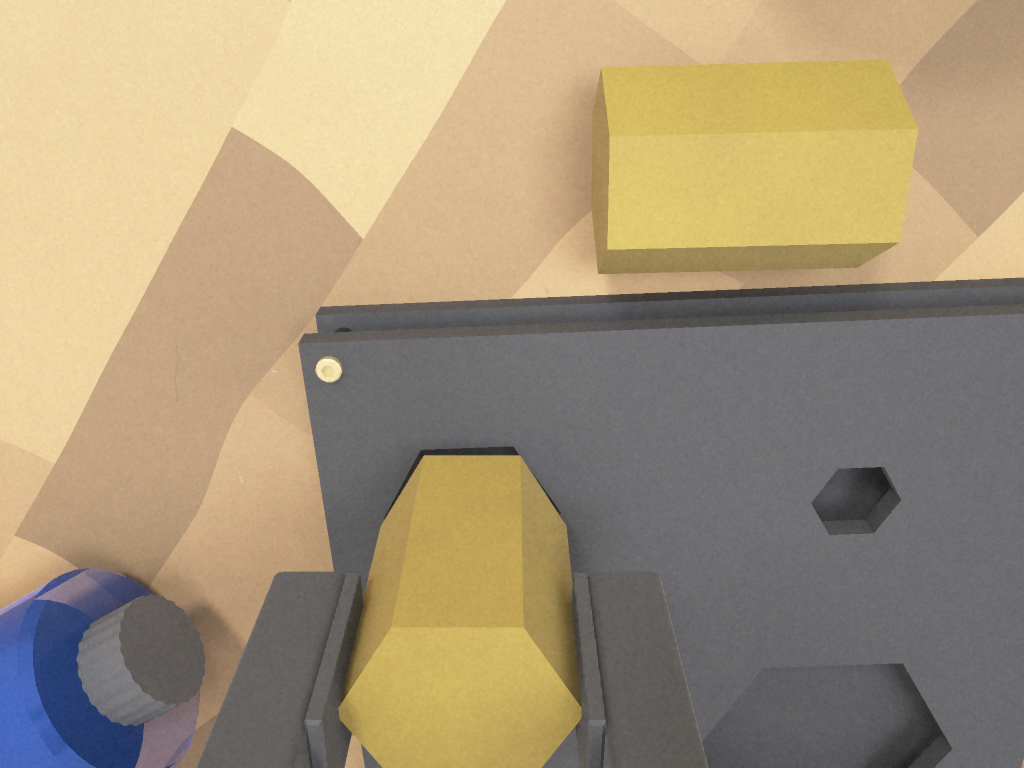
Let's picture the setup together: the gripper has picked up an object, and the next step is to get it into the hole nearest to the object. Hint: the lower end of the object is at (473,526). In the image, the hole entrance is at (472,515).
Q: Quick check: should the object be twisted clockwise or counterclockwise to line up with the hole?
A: counterclockwise
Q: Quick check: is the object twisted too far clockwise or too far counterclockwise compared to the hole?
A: clockwise
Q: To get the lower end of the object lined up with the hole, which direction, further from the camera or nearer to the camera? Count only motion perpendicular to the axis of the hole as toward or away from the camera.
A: further
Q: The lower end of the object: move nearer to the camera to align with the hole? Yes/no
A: no
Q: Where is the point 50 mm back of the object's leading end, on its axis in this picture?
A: (460,712)
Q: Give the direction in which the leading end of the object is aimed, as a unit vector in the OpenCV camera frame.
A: [0.00, -0.41, 0.91]
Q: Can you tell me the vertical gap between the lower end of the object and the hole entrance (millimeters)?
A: 8.0 mm
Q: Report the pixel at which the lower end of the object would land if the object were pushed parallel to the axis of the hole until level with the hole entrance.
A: (475,504)
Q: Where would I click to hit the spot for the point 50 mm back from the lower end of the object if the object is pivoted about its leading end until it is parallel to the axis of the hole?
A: (460,712)
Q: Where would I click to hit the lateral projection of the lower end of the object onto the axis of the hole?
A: (470,537)
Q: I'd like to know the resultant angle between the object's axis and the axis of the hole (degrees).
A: 0°
